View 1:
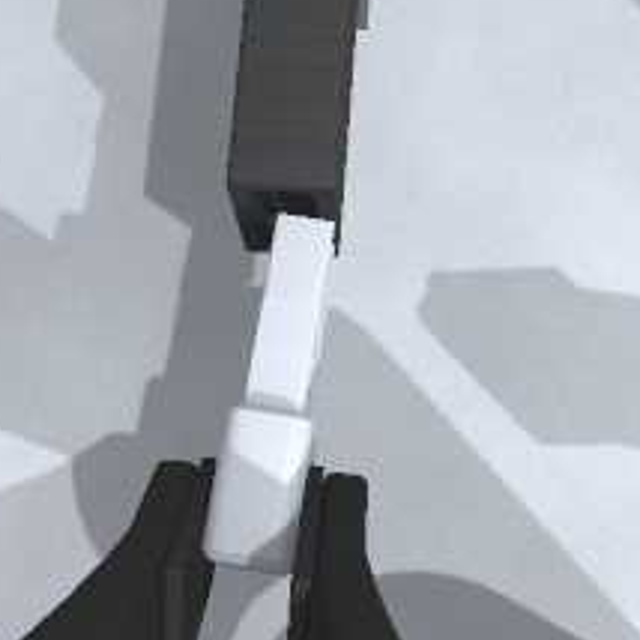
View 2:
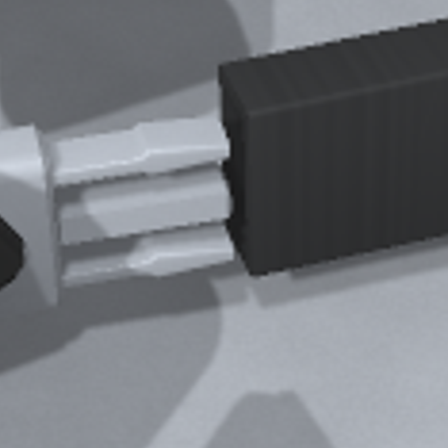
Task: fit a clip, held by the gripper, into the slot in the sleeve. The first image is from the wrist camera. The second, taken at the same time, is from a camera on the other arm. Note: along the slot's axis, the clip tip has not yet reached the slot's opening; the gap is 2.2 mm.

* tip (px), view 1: (307, 241)
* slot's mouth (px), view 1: (286, 222)
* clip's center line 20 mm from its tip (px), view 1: (280, 397)
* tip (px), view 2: (225, 188)
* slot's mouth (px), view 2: (235, 172)
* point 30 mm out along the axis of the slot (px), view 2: (15, 219)
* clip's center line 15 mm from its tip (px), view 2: (113, 206)
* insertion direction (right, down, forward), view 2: [0.97, -0.20, 0.15]
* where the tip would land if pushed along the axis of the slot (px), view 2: (242, 185)
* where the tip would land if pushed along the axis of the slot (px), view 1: (309, 224)
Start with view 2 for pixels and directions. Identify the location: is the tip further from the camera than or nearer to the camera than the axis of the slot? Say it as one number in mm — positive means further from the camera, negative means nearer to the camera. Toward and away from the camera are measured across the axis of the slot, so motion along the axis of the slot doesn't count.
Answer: -2
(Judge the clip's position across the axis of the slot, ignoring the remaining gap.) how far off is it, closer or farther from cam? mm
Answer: closer, 2 mm
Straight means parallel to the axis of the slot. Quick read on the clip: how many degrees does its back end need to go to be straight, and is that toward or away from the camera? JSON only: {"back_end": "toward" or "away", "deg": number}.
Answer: {"back_end": "toward", "deg": 4}
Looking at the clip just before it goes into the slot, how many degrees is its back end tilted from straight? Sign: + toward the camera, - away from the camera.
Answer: -4°
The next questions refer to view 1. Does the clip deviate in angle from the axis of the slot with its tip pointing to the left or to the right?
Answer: right
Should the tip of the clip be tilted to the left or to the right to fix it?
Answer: The tip should be tilted to the left.
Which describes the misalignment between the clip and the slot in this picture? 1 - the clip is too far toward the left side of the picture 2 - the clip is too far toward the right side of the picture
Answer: 2
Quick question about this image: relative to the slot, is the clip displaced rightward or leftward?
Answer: It's displaced rightward.
